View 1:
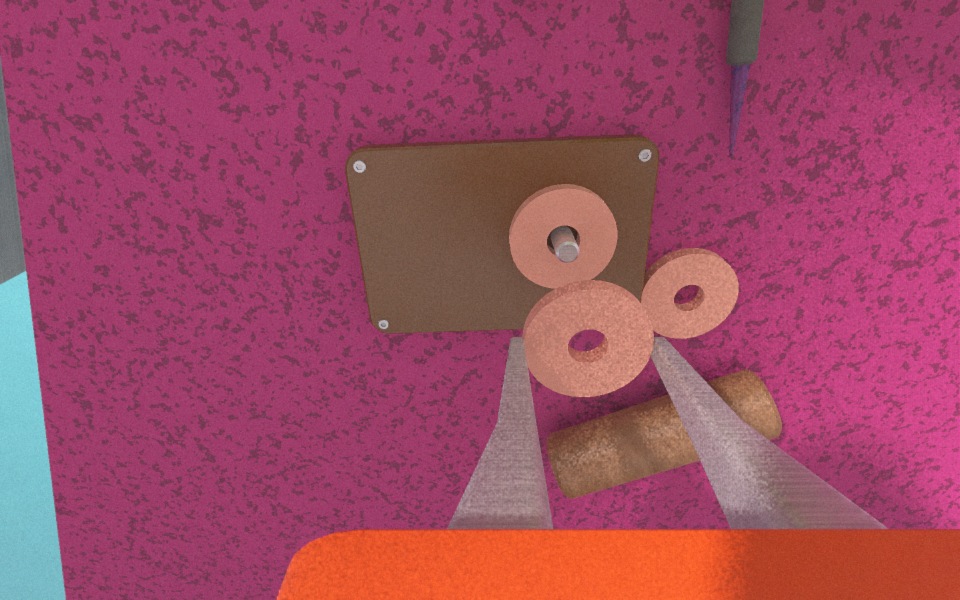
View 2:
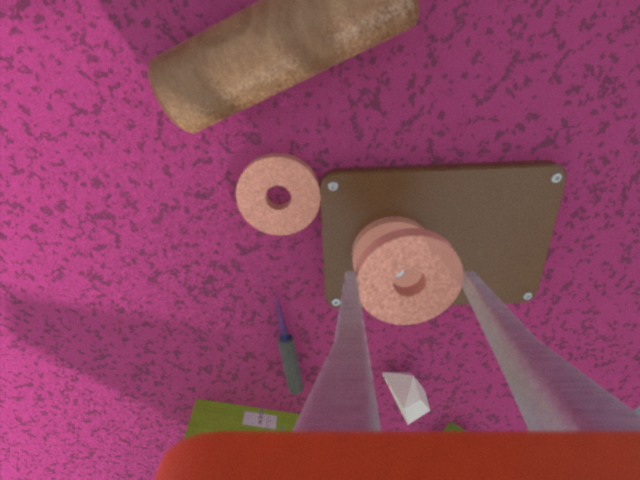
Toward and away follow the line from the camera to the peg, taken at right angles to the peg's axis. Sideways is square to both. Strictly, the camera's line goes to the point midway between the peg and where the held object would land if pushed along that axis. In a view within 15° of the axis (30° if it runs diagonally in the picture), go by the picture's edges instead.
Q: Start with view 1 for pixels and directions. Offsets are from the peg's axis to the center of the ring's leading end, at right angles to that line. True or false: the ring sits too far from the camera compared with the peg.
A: True

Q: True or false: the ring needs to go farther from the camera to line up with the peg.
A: False
